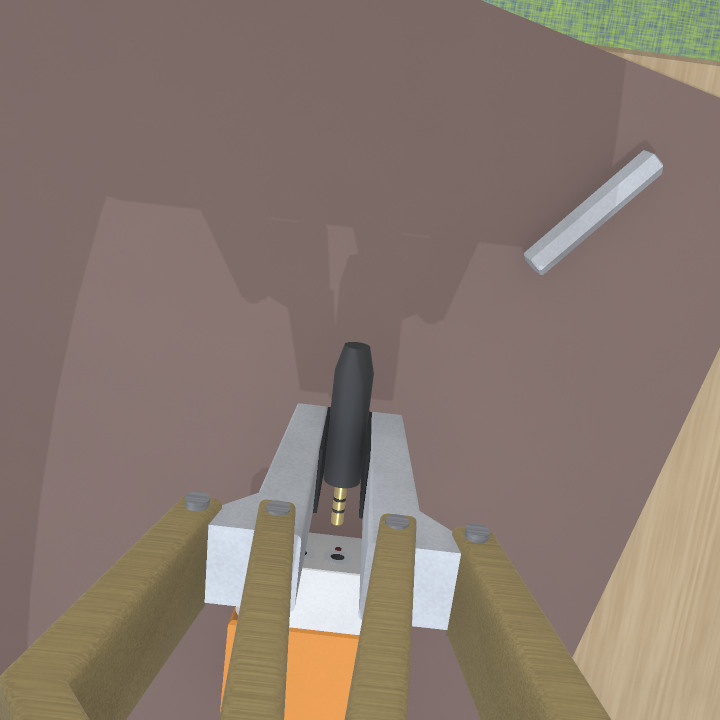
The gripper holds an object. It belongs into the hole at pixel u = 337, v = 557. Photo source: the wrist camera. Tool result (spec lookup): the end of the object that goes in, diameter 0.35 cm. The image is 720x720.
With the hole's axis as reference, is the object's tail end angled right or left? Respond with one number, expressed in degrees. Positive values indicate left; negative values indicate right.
0
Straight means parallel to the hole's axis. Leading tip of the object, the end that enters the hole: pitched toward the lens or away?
Away
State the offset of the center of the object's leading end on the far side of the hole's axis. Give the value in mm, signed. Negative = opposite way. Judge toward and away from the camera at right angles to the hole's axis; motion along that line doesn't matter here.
-6.0
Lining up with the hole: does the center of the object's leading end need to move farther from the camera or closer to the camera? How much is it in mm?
Farther, 6.0 mm
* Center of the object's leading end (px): [336, 523]
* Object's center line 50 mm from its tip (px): [356, 355]
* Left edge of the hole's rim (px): [330, 556]
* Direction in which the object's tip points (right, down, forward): [-0.11, 0.95, 0.30]
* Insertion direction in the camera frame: [-0.12, 0.98, 0.16]
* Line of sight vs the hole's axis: 64°
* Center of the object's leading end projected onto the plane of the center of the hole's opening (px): [331, 565]
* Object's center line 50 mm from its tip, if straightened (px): [357, 349]
